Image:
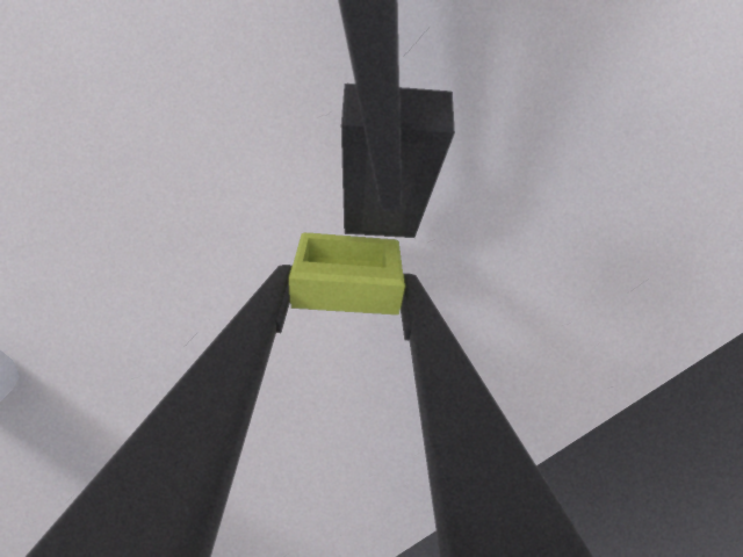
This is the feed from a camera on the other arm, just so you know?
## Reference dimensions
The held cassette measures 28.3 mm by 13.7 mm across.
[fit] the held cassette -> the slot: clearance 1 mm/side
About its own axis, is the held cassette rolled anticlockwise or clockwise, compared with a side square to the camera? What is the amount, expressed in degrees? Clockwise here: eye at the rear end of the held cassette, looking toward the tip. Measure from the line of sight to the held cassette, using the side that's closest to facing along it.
7 degrees anticlockwise
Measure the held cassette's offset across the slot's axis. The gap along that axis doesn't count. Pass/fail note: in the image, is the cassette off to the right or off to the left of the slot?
Off to the right
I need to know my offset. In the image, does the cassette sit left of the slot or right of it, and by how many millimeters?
Right of it, 12.1 mm
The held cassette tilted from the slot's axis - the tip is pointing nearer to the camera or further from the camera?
further
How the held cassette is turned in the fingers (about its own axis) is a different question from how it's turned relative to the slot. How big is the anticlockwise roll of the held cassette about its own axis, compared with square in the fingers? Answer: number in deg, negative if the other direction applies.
-1
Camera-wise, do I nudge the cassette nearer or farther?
nearer
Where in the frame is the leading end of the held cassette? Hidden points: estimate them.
(379, 222)
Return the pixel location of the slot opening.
(345, 252)
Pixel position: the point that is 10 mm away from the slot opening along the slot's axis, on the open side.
(347, 229)
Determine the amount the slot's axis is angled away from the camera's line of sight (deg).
55
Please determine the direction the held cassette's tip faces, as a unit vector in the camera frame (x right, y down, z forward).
[-0.06, 0.35, 0.94]
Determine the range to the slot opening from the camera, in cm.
13.6 cm
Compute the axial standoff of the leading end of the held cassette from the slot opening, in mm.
5.0
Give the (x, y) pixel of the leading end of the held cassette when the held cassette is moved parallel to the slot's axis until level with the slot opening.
(378, 232)
